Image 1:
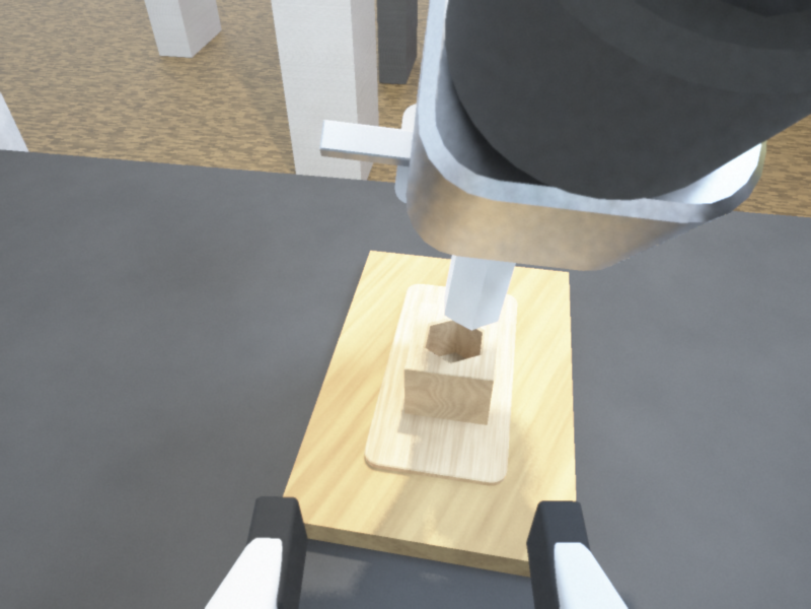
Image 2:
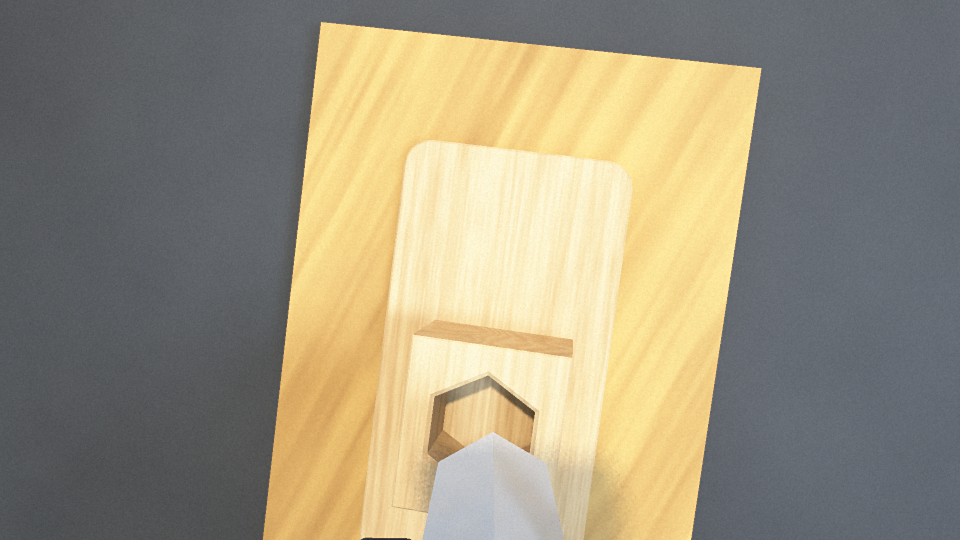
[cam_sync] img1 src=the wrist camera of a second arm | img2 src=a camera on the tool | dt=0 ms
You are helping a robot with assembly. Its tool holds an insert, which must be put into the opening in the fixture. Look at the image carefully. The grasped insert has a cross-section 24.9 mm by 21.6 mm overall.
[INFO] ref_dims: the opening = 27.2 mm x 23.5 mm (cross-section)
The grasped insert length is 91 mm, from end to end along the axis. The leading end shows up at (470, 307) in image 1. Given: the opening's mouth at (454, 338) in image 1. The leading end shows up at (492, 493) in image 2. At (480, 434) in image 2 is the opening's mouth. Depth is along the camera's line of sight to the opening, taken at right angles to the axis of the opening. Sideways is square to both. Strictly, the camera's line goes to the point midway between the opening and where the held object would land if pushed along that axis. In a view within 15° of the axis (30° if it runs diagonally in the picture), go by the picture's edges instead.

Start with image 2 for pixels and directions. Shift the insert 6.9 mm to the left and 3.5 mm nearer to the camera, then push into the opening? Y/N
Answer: No. Tilt the insert's rear end 5.8 deg to the left, pivoting on its leading end. Roll it 6.8 deg clockwise, as seen from its rear end. Then make that move, and push it straight in.
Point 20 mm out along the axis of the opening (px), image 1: (457, 305)
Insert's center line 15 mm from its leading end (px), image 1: (477, 279)
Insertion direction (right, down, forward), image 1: [0.00, 0.73, 0.68]
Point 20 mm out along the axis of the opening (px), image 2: (468, 458)
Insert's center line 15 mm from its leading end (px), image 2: (492, 521)
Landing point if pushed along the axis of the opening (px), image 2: (502, 459)
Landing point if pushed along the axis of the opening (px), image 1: (466, 348)

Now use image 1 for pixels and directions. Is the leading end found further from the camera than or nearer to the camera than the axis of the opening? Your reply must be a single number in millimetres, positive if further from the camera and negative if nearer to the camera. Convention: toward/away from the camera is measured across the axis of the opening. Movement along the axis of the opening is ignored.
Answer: -5.2

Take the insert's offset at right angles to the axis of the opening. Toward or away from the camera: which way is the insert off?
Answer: Toward the camera
